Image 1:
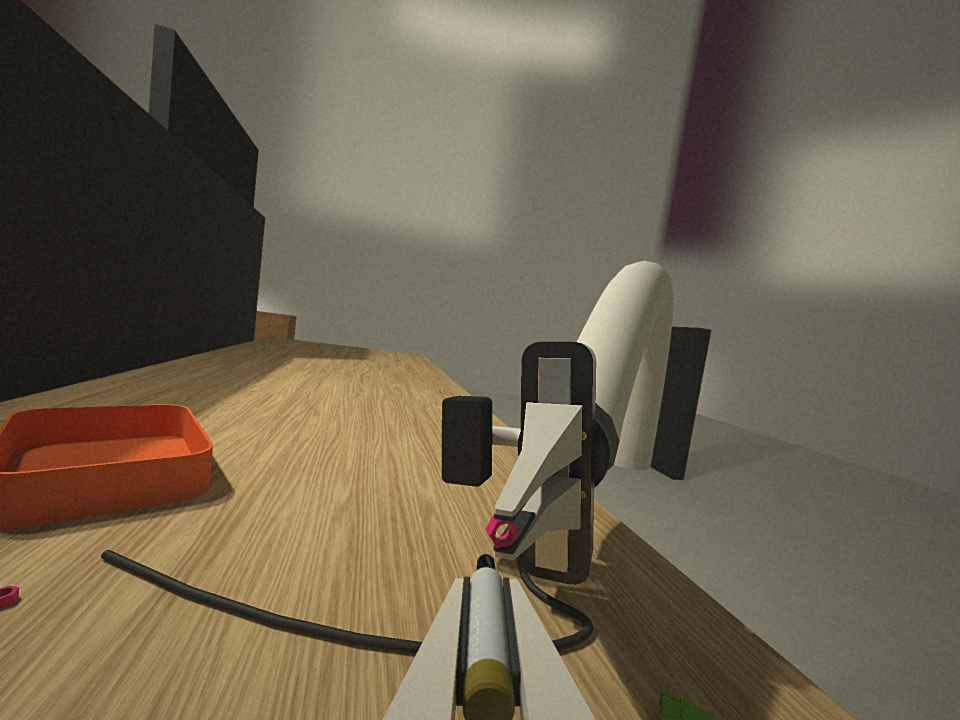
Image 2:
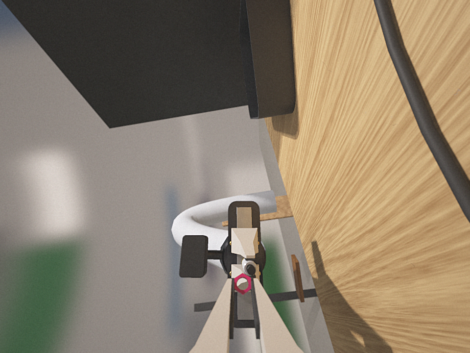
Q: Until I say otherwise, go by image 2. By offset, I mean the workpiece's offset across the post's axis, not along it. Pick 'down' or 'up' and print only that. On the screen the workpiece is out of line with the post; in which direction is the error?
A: down

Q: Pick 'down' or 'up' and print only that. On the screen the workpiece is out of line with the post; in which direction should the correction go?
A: up

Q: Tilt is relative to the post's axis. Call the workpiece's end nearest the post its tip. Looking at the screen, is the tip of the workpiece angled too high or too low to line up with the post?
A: Too low

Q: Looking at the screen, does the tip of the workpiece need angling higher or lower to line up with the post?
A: Higher

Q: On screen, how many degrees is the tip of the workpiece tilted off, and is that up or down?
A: 18°, down

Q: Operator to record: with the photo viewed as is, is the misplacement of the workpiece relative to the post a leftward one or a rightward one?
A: Leftward

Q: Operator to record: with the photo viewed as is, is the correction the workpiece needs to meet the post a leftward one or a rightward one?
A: Rightward
